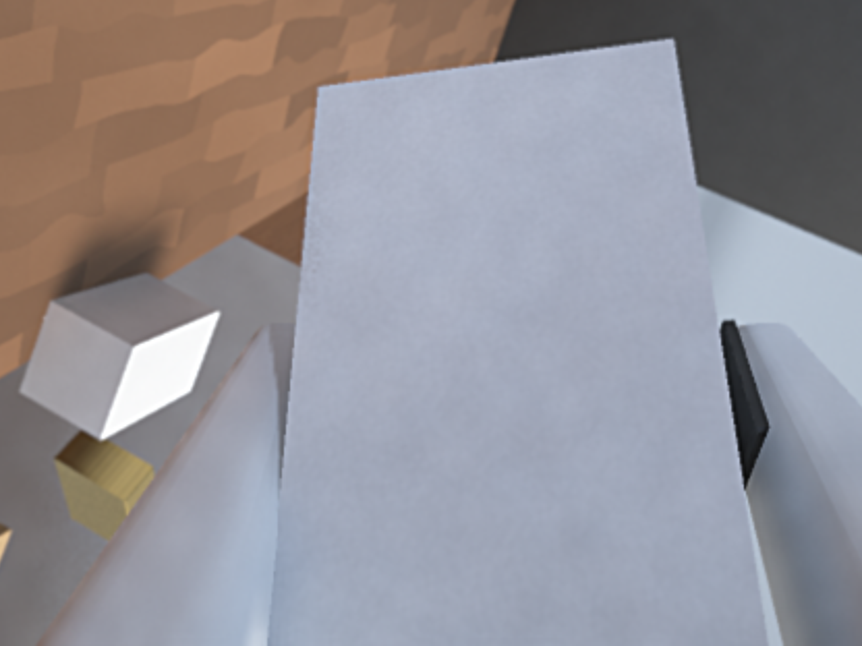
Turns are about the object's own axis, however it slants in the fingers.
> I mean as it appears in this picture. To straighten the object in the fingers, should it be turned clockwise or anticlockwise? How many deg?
clockwise, 13°
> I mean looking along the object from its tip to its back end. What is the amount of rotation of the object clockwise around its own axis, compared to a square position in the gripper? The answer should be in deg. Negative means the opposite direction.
+13
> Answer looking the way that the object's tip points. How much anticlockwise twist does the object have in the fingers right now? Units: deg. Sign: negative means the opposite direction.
+13
